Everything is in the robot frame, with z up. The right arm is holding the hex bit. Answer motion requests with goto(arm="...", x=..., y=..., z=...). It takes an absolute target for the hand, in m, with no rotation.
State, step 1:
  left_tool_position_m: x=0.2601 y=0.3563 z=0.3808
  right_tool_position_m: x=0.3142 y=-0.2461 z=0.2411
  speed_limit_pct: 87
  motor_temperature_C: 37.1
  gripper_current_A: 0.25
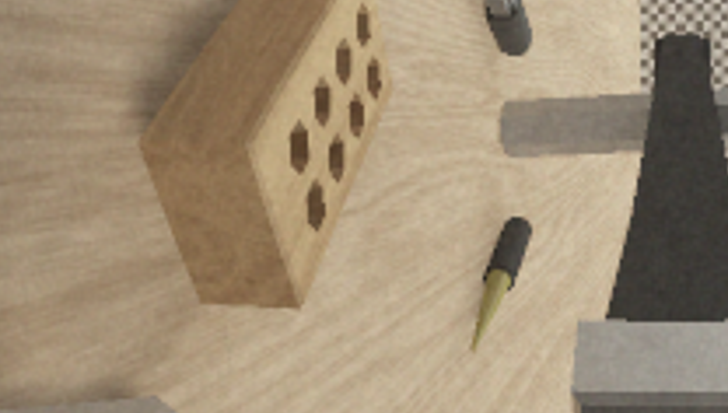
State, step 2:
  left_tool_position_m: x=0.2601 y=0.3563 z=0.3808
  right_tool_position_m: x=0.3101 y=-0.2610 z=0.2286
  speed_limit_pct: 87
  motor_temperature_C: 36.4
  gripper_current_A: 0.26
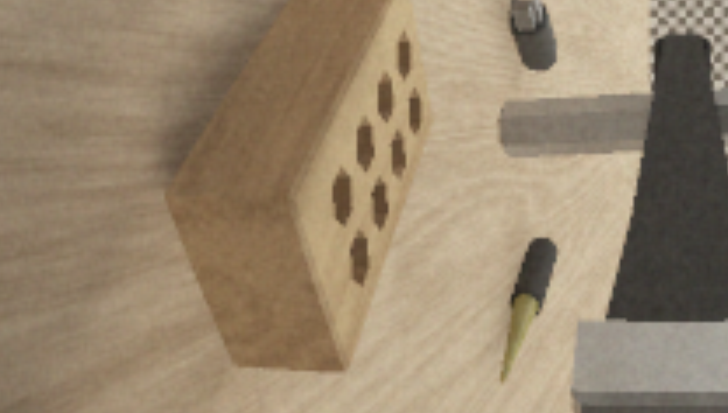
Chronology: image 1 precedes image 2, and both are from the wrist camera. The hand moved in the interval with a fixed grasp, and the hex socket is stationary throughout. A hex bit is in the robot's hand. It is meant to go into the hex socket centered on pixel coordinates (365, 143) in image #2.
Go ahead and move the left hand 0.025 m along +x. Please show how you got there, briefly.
Now at x=0.2601 y=0.3563 z=0.3808
Move by x=0.0250 y=0.0000 z=0.0000
x: 0.2601 + 0.0250 = 0.2851
y: 0.3563 + 0.0000 = 0.3563
z: 0.3808 + 0.0000 = 0.3808
Final answer: goto(arm="left", x=0.2851, y=0.3563, z=0.3808)

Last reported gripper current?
0.26 A
